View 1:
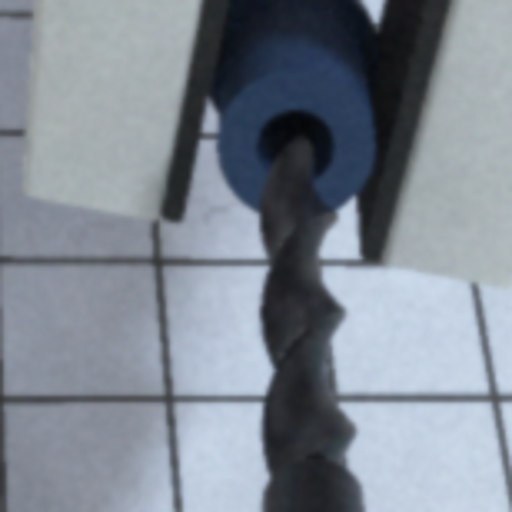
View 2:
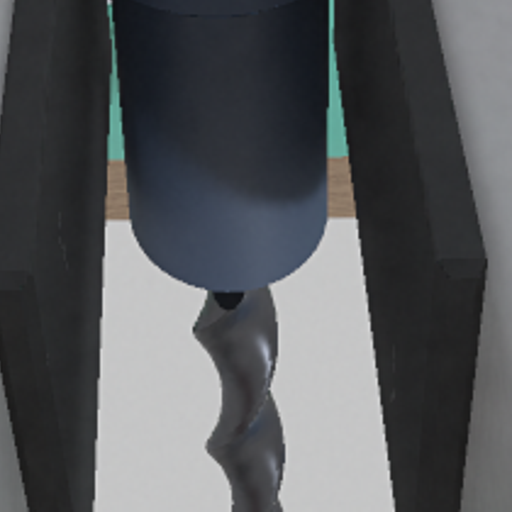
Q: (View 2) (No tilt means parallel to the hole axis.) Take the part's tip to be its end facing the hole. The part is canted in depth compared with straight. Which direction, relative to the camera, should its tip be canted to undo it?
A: Away from the camera
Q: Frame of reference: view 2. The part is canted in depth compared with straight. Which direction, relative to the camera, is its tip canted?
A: Toward the camera
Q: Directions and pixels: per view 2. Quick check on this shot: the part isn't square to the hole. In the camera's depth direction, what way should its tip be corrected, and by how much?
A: Away from the camera, 5°
